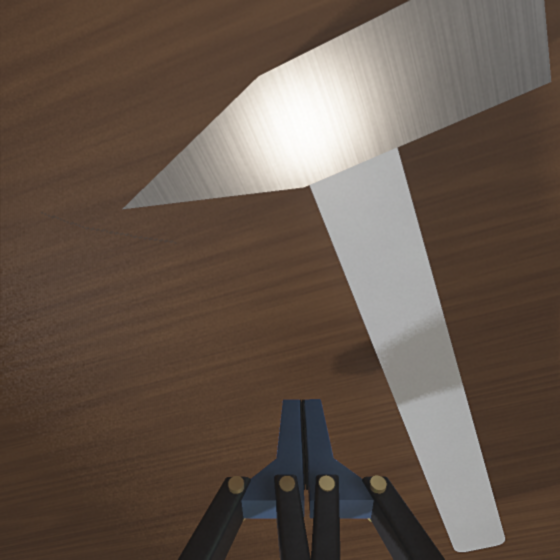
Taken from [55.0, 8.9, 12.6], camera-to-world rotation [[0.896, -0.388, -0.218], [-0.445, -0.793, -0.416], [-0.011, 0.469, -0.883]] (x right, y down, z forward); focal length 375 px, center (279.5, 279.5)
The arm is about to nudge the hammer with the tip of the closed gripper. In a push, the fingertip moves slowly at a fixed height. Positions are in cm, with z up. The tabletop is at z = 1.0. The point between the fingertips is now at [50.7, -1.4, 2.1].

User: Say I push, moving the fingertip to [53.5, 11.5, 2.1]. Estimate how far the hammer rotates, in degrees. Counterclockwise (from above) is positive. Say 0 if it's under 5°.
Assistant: -45

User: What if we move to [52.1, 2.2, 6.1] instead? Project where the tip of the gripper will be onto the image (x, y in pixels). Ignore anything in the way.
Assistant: [300, 417]
